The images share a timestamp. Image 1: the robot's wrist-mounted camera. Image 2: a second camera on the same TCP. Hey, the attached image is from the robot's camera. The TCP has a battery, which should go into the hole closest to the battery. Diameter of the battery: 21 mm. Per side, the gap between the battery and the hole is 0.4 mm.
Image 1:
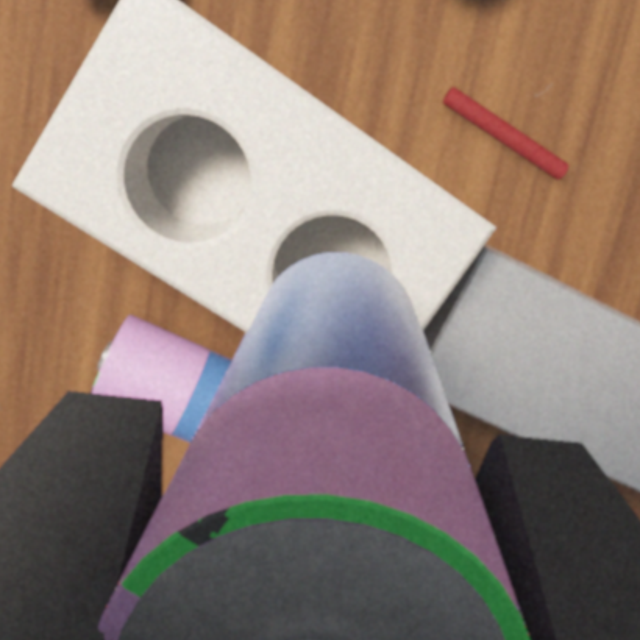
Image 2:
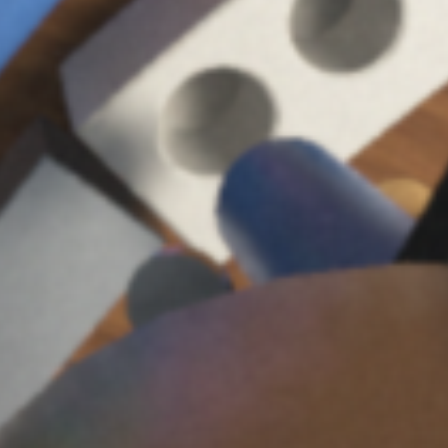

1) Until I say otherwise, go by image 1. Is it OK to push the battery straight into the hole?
No. Tilt the battery's tail end 5.1° right, pivoting on its tip. Move the battery 2.0 mm right. Then slide it straight in.

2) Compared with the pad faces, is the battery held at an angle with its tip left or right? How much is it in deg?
5.2° right

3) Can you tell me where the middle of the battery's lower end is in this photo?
(337, 331)

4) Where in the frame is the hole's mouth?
(332, 276)

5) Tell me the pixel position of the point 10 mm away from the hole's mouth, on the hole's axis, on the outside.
(336, 287)

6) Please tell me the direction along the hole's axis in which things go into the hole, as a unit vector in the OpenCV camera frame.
[-0.08, -0.27, 0.96]

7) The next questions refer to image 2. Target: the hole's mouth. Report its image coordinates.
(218, 124)

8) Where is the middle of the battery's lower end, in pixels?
(282, 203)

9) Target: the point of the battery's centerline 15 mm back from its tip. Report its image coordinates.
(316, 239)

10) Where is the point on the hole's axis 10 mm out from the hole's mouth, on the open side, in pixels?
(230, 144)

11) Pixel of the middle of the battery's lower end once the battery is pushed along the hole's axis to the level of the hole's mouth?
(223, 115)

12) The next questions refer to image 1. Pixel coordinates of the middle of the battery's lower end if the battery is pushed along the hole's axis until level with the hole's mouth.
(321, 274)
